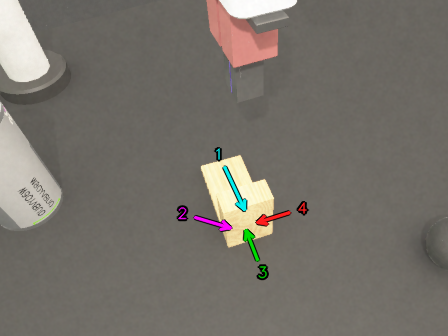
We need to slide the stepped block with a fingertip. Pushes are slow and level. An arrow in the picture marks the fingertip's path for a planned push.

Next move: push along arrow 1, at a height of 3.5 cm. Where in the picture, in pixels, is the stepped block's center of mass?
(240, 205)

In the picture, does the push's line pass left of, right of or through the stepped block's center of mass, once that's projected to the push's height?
Through it

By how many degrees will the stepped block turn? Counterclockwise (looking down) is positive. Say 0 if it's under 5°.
0
